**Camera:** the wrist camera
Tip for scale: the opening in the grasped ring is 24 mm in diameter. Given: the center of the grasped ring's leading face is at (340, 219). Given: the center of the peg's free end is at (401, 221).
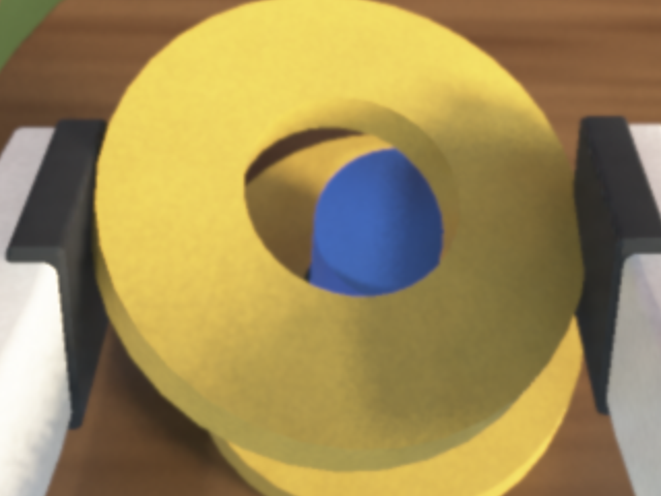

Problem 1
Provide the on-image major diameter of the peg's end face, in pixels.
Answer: 173 px
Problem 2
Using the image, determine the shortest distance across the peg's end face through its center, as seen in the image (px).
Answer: 154 px
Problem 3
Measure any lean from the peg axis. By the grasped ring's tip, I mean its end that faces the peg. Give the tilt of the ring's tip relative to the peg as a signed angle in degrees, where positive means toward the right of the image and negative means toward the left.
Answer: -10°
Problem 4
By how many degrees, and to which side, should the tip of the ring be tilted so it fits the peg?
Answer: 10° to the right
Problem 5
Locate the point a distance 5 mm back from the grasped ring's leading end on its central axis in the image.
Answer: (351, 196)
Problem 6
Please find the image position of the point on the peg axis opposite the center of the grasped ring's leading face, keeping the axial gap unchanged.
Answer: (410, 170)
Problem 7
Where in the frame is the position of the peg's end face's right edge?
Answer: (486, 232)
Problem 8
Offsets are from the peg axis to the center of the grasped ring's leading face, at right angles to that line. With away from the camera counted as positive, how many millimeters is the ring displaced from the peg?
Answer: -7.4 mm
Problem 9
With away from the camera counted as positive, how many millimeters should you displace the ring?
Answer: 7.4 mm
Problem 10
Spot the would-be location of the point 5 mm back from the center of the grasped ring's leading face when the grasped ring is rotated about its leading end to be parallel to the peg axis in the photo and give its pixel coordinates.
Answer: (343, 195)
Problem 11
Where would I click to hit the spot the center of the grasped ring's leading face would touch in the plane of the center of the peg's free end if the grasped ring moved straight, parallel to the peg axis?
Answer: (335, 269)
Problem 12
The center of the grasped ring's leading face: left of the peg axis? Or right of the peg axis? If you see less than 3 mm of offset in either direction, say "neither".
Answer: Left
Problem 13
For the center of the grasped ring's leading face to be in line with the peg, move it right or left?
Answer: Right
